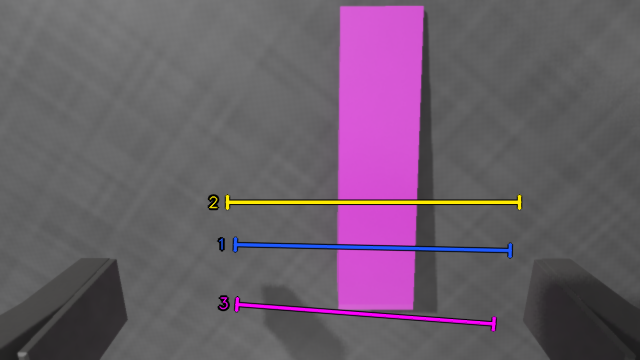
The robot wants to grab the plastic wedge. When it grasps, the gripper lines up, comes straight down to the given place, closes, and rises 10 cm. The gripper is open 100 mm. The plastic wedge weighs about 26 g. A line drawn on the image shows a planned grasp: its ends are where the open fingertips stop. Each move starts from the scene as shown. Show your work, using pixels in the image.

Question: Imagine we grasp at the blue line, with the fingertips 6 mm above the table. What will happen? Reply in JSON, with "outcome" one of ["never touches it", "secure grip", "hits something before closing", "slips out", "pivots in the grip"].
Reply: Open fingertips: (235, 244) and (510, 250)
Way in: clear.
The fingers overlap it by 13 mm from their tips.
Width at the pads: 25 mm
Once gripped, the pads press on it head-on.
Weight: about 26 g
Center of mass: (375, 196), 21 mm horizontally from the middle of where it's gripped
The pads can hold that.
Answer: {"outcome": "secure grip"}

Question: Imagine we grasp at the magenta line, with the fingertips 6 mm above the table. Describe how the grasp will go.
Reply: Open fingertips: (237, 304) and (493, 323)
Way in: clear.
Between the pads: nothing. They close 3 mm to the side of it.
Answer: The fingers miss it, and close on air.
